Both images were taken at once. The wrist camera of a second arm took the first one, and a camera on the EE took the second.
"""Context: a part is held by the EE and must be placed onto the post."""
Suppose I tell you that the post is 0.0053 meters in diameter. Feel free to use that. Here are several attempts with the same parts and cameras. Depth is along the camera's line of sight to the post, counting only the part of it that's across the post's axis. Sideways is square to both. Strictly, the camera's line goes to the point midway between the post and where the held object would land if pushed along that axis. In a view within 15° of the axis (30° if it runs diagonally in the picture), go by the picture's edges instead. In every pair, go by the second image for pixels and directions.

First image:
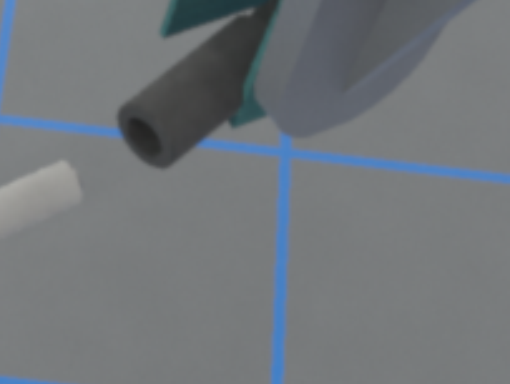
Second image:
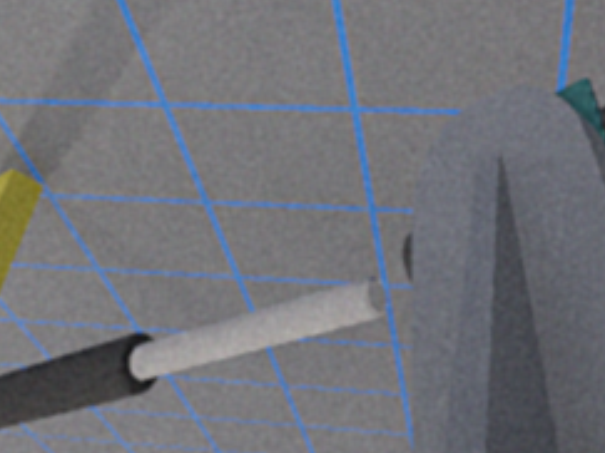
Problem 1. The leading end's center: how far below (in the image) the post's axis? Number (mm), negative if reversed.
-2.2
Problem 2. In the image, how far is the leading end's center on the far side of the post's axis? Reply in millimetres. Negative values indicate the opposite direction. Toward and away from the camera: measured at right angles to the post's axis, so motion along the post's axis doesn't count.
-1.2
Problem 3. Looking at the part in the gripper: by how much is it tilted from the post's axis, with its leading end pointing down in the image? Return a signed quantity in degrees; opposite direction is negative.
8
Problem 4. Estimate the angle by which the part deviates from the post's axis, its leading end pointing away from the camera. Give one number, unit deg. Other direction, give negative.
12

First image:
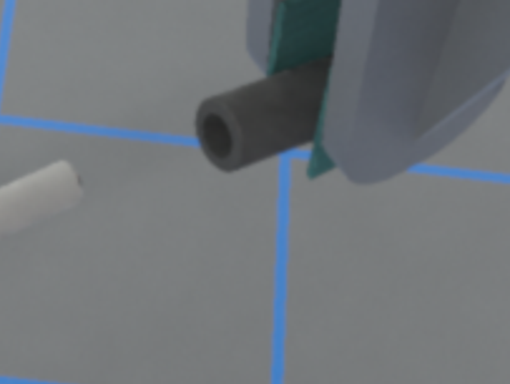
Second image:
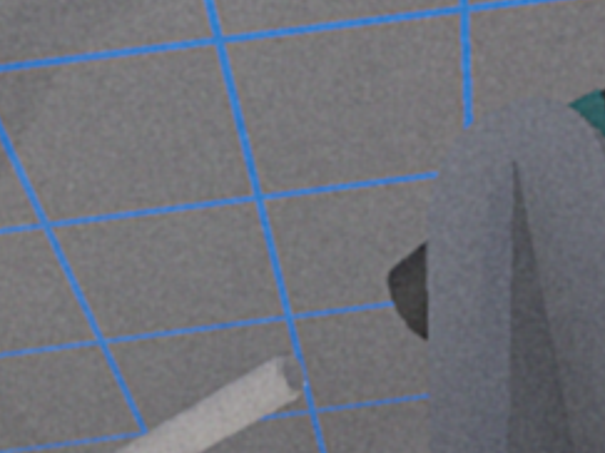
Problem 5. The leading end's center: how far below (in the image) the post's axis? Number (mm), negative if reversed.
0.0
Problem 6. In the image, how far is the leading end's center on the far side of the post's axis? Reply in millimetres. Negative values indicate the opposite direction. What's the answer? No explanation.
2.3
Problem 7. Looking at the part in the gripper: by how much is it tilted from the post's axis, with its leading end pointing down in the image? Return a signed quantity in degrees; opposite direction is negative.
7
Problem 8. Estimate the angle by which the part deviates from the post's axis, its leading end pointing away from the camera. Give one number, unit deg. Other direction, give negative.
-5

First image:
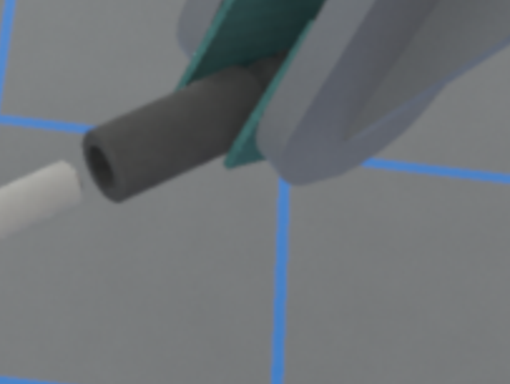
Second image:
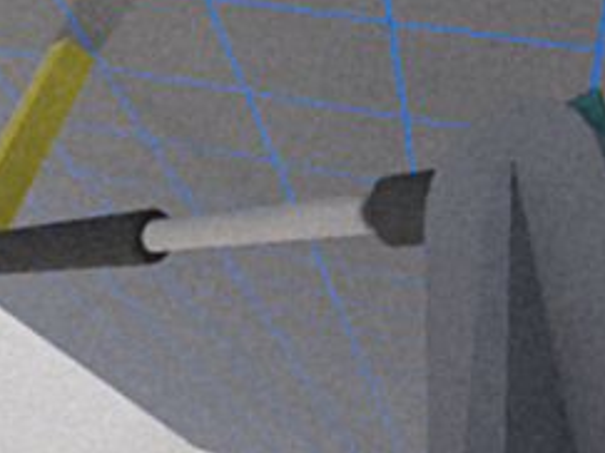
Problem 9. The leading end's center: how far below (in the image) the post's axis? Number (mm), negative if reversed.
0.0
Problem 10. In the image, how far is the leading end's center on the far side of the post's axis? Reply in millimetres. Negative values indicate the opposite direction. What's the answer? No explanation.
0.0
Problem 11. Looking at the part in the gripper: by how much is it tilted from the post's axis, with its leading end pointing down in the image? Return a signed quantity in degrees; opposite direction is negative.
0
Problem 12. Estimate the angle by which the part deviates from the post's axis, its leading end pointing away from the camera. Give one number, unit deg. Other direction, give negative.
0

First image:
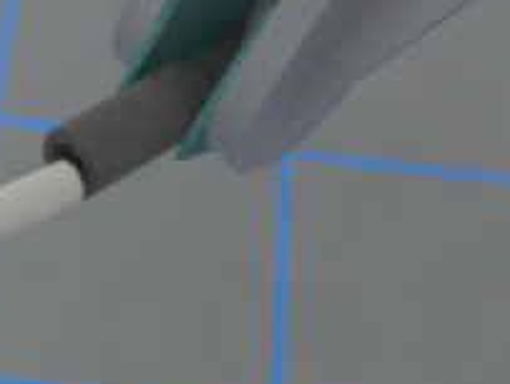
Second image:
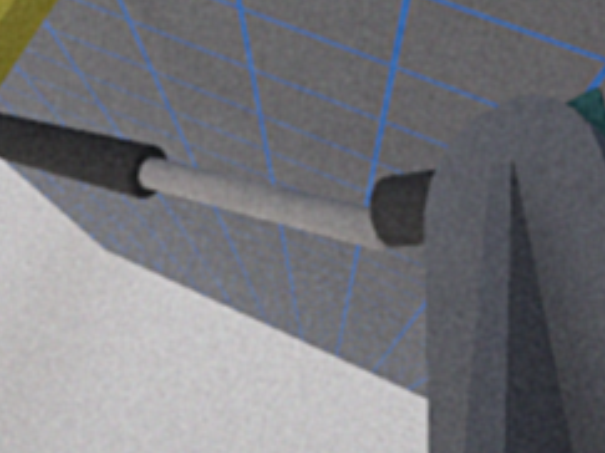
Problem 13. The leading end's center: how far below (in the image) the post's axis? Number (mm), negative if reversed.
-2.7
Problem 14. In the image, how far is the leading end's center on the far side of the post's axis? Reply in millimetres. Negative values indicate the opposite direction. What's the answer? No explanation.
-2.6
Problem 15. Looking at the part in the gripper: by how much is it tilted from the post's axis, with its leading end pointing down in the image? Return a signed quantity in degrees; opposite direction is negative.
13
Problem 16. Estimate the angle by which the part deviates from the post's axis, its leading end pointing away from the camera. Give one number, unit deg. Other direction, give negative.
8
